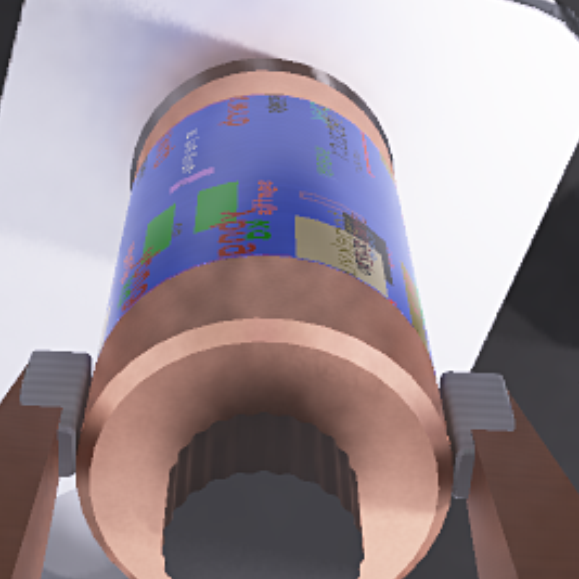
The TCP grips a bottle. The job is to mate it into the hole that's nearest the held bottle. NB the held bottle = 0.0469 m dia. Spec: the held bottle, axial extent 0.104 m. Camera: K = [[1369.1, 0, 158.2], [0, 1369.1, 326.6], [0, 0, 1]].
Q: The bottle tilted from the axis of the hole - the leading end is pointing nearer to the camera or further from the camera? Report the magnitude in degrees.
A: 0 degrees
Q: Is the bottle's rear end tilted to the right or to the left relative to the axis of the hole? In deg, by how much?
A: 0 degrees
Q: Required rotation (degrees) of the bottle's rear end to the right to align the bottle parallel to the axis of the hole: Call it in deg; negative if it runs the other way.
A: 0
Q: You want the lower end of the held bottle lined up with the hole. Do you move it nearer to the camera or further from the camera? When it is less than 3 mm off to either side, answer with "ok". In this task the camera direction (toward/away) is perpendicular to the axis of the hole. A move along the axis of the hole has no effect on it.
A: ok
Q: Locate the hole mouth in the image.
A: (261, 185)
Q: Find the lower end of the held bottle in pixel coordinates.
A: (263, 191)
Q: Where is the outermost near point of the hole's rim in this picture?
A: (262, 58)
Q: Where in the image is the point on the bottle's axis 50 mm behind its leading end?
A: (262, 325)
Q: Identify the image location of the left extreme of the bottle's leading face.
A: (146, 191)
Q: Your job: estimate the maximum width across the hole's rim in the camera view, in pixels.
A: 264 px
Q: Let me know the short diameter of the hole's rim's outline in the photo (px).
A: 242 px
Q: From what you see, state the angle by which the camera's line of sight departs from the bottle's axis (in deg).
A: 24 degrees
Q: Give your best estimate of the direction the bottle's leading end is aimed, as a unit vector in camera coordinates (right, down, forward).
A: [0.07, -0.49, 0.87]
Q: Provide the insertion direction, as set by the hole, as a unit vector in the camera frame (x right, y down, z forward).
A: [0.07, -0.49, 0.87]
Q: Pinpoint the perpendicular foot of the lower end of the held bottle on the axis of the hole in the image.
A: (261, 192)
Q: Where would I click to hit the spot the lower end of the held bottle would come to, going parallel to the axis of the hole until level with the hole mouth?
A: (263, 184)
